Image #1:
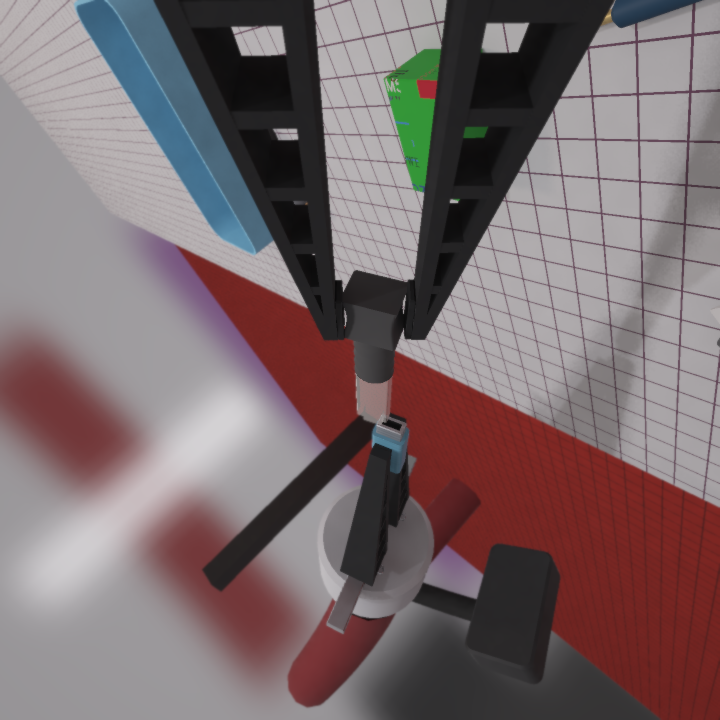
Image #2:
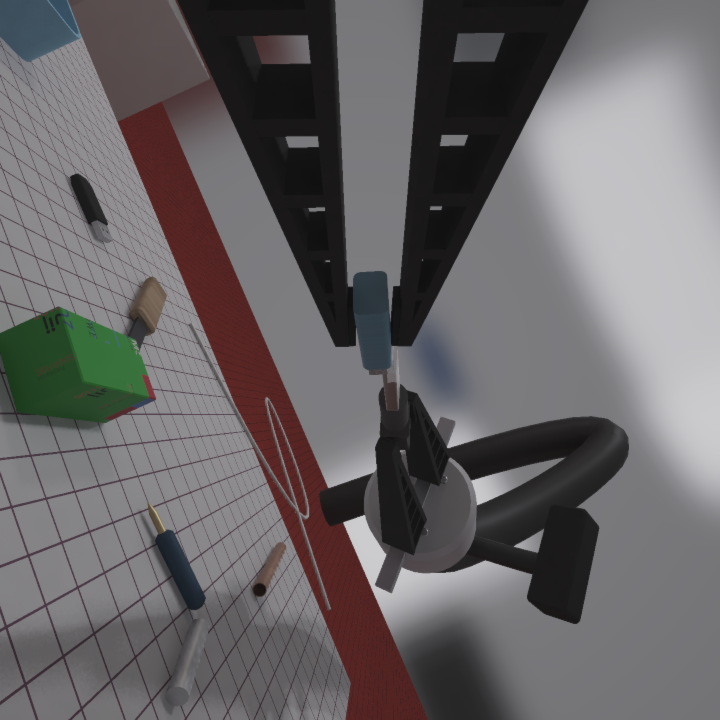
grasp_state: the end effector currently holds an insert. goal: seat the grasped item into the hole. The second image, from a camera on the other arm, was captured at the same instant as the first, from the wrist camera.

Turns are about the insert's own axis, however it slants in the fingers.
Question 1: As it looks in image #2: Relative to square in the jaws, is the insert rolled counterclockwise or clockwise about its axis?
Counterclockwise

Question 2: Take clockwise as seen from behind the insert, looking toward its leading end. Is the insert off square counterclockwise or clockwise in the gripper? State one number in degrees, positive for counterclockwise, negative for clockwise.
-19

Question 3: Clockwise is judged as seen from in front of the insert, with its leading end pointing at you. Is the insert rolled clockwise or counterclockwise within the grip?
Counterclockwise

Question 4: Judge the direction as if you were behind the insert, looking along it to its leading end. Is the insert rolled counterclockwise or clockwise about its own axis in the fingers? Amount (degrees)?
Clockwise, 19°
